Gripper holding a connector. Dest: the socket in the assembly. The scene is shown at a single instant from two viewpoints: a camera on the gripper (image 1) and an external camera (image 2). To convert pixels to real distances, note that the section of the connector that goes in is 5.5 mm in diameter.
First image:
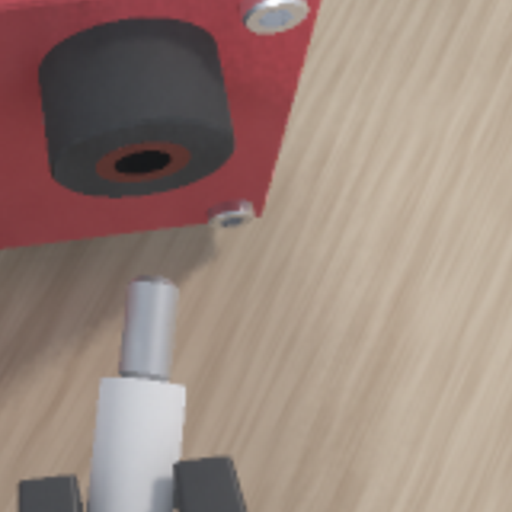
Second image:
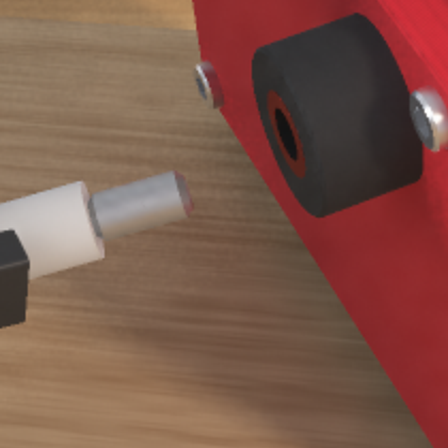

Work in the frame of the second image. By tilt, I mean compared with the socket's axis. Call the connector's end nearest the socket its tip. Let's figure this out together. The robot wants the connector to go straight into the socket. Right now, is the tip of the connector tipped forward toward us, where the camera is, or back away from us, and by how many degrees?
Forward toward us, 15.3 degrees.

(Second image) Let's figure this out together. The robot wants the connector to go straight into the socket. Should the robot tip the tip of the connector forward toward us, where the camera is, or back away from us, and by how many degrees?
Back away from us, 15.3 degrees.

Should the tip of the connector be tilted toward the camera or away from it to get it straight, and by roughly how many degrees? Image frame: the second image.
Away from the camera, 15.3°

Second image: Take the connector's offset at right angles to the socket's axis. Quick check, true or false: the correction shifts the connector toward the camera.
True

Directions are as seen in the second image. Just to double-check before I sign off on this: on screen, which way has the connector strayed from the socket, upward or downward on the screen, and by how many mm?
Downward, 2.2 mm

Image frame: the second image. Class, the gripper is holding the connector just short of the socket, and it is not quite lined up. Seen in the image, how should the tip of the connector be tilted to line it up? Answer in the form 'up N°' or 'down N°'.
up 4.1°

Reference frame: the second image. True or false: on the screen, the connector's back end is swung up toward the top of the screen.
True
